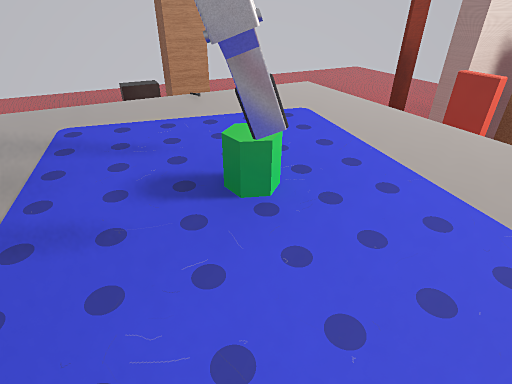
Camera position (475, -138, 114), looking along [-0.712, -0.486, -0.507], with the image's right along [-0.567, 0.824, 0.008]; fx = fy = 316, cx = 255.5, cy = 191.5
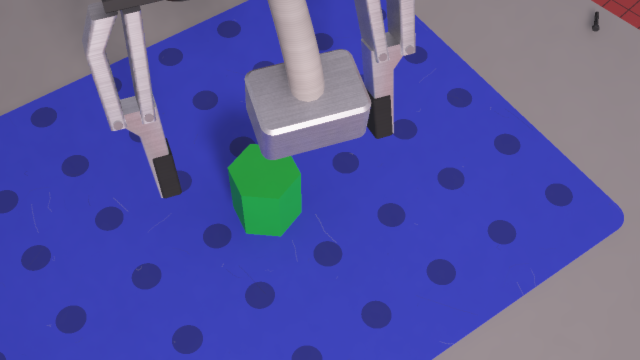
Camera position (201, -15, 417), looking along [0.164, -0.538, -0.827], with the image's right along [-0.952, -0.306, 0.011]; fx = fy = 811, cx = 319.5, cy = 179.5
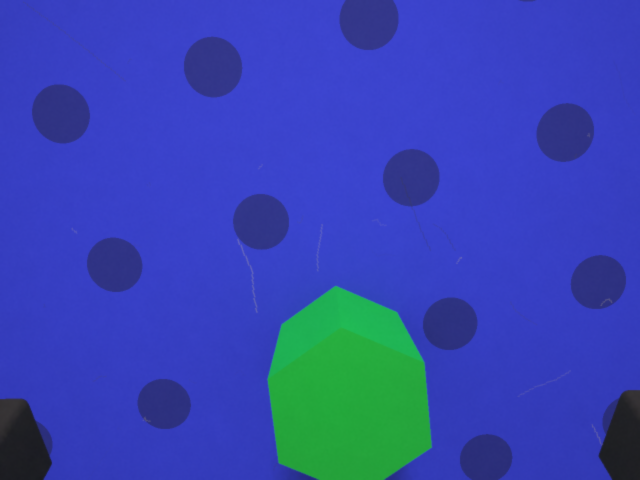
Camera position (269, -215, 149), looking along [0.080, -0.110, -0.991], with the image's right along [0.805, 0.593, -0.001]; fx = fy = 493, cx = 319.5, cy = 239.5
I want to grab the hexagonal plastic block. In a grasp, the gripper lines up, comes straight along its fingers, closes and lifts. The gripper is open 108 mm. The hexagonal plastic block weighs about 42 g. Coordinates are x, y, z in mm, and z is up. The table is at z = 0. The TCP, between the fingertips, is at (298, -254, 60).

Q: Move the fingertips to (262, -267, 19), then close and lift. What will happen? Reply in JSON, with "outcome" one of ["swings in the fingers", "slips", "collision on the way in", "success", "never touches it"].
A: {"outcome": "collision on the way in"}
